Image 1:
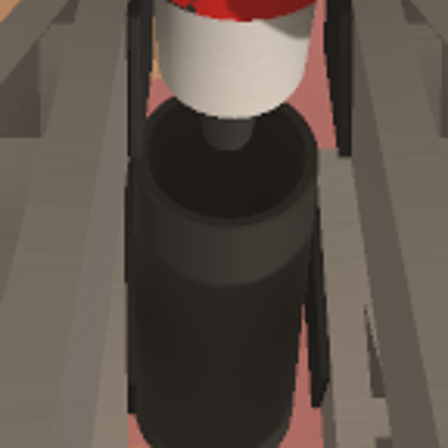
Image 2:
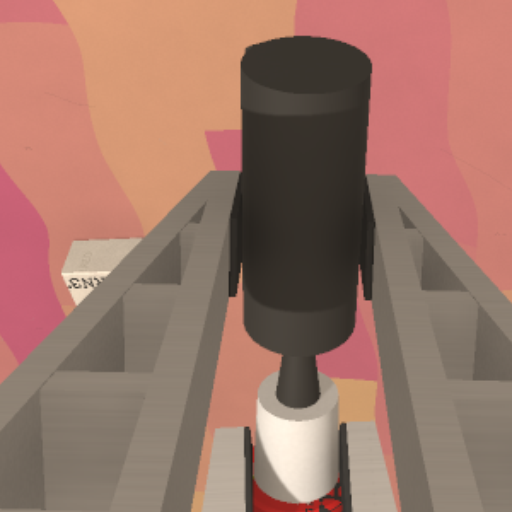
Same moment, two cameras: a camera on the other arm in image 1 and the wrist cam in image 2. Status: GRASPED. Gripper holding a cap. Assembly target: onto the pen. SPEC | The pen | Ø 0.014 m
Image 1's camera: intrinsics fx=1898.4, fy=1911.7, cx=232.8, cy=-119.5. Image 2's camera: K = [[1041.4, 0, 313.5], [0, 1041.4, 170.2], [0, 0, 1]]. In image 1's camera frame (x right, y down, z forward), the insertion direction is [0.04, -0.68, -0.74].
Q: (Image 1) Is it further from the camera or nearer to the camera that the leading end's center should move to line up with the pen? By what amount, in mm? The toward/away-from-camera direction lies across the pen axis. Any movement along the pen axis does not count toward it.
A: 0.0 mm
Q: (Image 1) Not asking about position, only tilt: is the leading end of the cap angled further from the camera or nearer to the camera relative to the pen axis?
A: further
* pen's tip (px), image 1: (227, 131)
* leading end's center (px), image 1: (226, 152)
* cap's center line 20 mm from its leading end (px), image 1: (220, 280)
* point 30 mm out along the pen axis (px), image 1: (217, 304)
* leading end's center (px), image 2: (299, 319)
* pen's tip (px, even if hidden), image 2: (299, 337)
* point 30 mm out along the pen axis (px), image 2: (303, 162)
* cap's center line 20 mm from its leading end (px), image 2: (302, 209)
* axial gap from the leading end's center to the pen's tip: 3.3 mm
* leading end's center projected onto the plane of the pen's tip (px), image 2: (298, 337)
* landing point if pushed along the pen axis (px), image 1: (228, 131)
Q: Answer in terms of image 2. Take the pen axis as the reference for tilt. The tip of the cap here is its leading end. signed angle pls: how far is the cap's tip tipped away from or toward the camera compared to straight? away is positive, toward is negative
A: +3°
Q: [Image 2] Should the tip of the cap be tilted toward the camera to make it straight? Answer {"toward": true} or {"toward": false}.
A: {"toward": true}
